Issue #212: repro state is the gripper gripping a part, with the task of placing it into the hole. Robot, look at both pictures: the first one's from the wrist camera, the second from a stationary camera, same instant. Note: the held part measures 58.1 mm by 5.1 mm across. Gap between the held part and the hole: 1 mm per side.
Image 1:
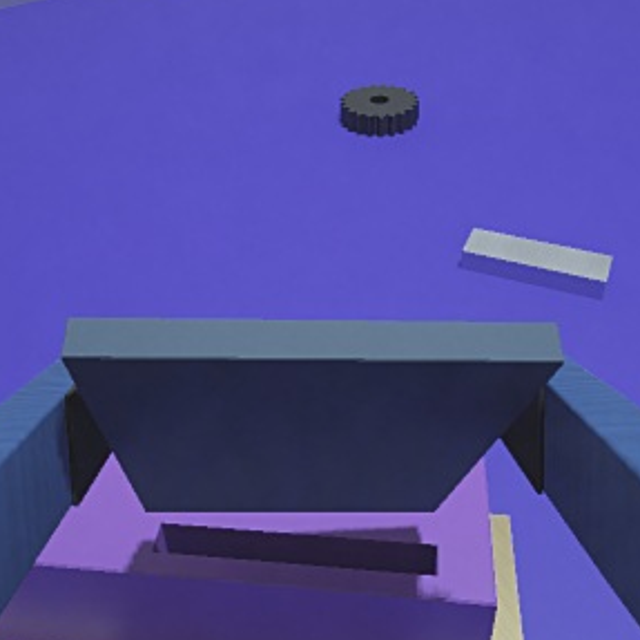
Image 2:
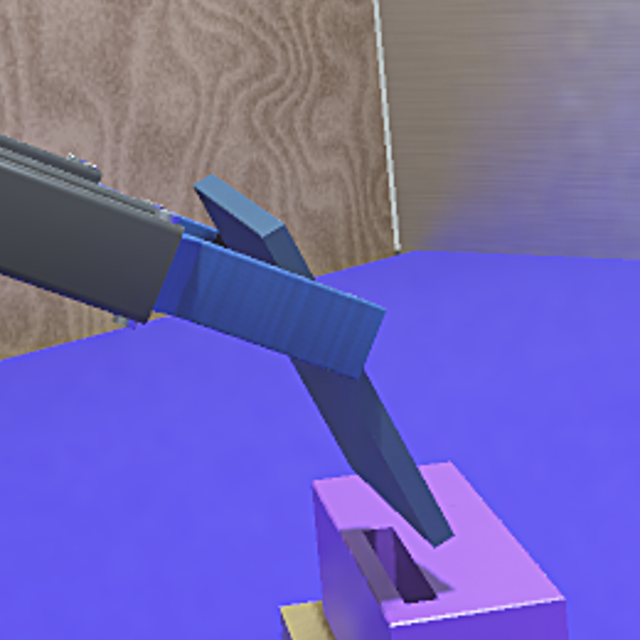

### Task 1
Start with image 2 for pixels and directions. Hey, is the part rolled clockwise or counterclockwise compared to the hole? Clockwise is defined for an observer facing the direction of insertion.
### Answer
counterclockwise
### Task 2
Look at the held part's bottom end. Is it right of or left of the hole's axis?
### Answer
right
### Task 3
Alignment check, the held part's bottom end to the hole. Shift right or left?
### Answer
left
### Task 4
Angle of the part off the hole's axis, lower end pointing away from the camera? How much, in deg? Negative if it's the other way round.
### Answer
12
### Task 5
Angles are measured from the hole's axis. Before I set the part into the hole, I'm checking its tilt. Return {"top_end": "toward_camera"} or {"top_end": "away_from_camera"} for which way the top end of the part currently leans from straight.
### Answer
{"top_end": "toward_camera"}
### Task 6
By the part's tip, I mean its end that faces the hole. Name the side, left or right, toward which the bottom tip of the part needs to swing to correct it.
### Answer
left
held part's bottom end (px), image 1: (291, 499)
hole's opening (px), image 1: (293, 548)
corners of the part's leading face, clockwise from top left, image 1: (148, 486), (431, 487), (434, 512), (145, 512)
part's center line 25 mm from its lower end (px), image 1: (296, 465)
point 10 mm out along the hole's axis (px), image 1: (291, 519)
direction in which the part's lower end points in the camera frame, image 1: [-0.04, 0.51, 0.86]
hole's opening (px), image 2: (398, 563)
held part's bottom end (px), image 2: (400, 500)
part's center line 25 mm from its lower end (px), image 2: (350, 409)
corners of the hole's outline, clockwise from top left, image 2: (362, 531), (392, 526), (439, 599), (405, 604)
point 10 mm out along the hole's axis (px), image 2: (394, 519)
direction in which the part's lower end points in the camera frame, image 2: [0.40, 0.84, 0.36]
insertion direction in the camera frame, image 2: [0.07, 0.99, 0.14]
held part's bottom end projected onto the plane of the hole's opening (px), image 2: (406, 562)
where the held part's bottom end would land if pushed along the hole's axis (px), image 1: (294, 541)
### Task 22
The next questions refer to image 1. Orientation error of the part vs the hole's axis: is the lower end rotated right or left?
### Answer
left
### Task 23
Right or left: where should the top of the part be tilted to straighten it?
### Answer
left
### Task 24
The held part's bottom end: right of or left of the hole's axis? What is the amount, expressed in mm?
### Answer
0.3 mm right
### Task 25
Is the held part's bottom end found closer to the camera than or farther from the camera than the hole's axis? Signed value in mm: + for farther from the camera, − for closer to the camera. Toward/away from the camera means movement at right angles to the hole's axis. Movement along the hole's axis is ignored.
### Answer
1.7
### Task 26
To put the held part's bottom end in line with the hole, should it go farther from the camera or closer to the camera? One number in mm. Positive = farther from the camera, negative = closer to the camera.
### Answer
-1.7
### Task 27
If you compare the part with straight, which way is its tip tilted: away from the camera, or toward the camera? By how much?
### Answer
Away from the camera, 24 degrees
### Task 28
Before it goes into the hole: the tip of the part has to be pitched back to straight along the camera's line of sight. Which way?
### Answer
Toward the lens
